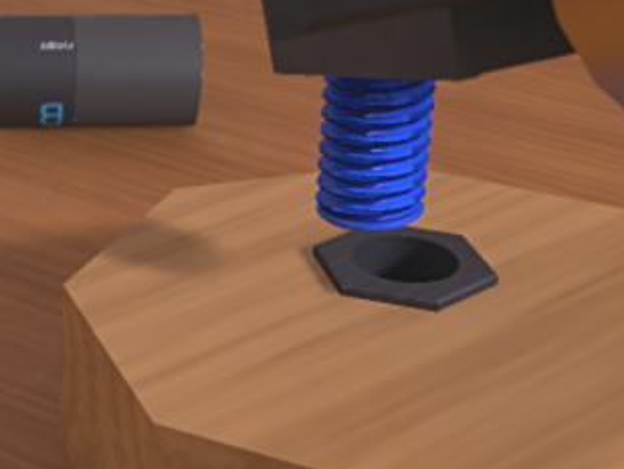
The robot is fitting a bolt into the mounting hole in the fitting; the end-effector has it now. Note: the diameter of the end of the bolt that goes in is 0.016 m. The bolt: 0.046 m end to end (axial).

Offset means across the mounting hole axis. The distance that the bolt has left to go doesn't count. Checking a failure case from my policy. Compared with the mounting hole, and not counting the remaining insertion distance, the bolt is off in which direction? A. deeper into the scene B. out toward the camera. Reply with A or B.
B

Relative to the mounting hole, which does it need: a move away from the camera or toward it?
away

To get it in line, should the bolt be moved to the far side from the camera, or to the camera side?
To the far side from the camera, 14.9 mm.

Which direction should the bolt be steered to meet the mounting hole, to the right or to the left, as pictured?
It should be steered to the right.

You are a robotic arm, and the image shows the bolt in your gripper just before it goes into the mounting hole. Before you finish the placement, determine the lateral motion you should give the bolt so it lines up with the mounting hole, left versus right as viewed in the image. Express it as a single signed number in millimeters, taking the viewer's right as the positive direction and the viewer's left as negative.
+6.5 mm

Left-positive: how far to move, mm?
-6.5 mm

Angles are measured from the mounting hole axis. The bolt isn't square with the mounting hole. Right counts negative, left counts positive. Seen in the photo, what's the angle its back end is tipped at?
4°

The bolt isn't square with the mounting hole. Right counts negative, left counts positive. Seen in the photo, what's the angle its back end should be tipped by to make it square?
-4°
